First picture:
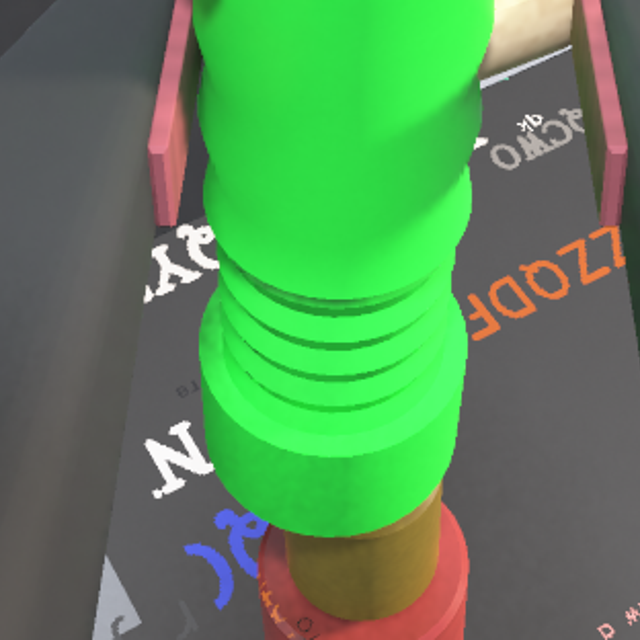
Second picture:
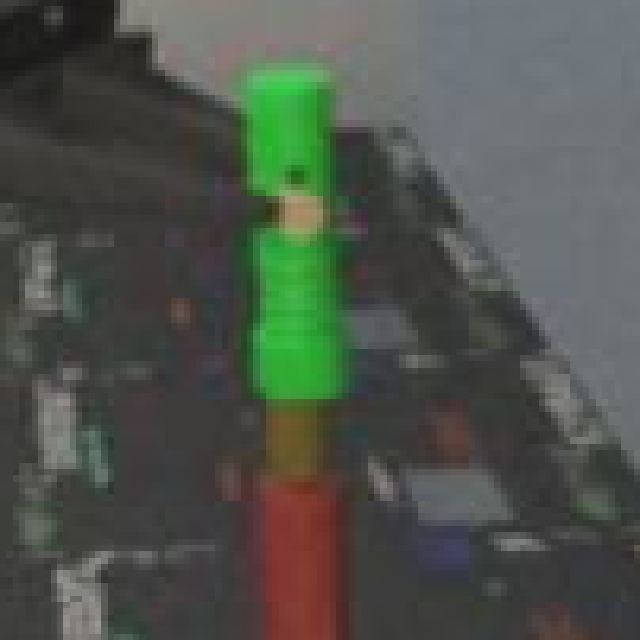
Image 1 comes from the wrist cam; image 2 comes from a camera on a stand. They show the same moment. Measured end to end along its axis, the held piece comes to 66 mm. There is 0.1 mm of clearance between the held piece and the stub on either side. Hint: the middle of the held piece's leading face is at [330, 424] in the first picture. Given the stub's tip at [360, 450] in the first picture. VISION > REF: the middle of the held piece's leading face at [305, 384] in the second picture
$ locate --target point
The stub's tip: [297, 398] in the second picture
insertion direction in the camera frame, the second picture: [0.07, 0.98, 0.17]
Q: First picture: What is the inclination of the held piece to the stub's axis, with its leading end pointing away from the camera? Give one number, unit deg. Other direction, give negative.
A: 0
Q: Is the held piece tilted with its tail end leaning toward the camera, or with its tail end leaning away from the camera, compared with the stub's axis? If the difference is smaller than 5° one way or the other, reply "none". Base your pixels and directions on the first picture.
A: none
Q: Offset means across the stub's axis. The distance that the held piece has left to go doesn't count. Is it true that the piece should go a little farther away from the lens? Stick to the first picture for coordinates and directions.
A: No
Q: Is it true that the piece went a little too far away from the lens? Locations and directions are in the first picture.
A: Yes
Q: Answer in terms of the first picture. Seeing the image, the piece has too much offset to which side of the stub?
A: The left
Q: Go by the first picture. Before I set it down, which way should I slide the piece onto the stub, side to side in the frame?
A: Right
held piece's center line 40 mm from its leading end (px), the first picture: [341, 61]
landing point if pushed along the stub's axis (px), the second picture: [305, 395]
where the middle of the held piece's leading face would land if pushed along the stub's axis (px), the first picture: [331, 440]
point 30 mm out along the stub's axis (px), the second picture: [292, 259]
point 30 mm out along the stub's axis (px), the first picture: [354, 204]
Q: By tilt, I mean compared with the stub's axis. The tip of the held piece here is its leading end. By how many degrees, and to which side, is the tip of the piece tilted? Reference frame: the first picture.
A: 2° to the left
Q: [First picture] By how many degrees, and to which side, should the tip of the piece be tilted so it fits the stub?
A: 2° to the right
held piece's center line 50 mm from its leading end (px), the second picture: [292, 154]
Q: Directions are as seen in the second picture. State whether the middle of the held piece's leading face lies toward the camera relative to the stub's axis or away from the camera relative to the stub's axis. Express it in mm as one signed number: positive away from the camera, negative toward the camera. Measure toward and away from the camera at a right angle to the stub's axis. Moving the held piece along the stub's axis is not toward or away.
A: 1.7
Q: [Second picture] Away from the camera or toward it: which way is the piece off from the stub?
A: away
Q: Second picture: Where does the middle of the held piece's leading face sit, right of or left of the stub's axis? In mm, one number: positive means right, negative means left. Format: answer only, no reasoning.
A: 1.7
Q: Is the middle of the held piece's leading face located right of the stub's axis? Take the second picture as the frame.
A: yes
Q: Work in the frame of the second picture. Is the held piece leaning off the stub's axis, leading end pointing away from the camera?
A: yes
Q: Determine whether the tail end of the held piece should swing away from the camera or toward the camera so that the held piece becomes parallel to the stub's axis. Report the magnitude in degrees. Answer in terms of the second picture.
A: away, 2°
